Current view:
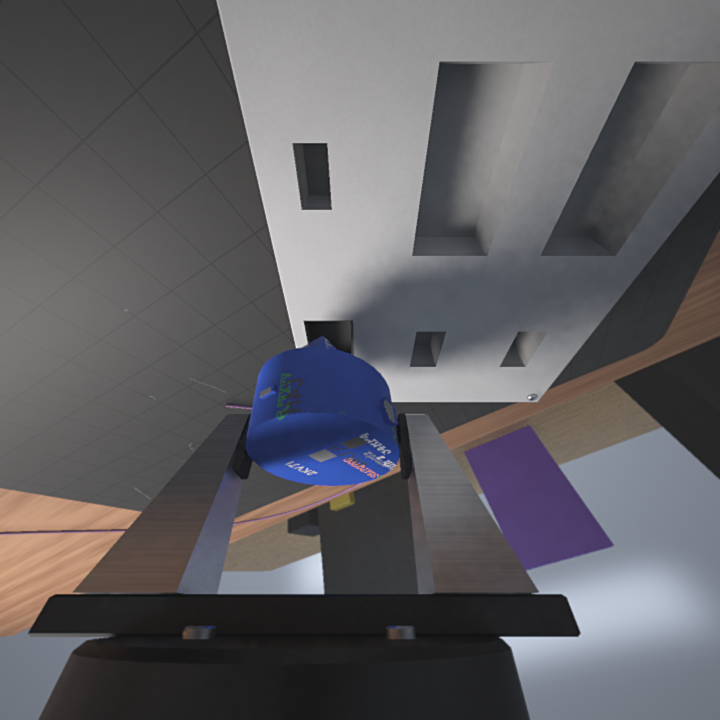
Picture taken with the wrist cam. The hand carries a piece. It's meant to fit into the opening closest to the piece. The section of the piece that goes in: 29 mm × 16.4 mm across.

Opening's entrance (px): (331, 350)
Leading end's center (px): (328, 366)
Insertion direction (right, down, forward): [0.00, -0.72, 0.70]
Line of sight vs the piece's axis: 47 degrees
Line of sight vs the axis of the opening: 44 degrees
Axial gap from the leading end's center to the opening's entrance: 11.1 mm
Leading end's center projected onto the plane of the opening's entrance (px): (330, 346)
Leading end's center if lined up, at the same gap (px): (329, 370)
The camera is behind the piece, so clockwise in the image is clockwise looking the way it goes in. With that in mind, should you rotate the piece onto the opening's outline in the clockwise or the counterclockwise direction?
Rotate it in the clockwise direction.
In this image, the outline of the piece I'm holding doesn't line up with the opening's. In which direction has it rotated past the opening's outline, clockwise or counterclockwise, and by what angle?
Counterclockwise, 32°.
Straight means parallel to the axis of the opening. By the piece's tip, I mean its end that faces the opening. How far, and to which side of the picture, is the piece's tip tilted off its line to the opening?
4° to the left
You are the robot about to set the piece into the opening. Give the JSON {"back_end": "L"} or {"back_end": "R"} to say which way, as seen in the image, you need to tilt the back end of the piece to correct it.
{"back_end": "L"}
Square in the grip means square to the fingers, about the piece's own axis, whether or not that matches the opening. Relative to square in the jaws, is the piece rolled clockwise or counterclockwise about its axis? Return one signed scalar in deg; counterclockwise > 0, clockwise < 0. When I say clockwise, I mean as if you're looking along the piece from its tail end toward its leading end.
32
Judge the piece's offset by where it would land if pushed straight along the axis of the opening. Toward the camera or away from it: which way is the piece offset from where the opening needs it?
Toward
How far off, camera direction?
2.0 mm too close to the camera.
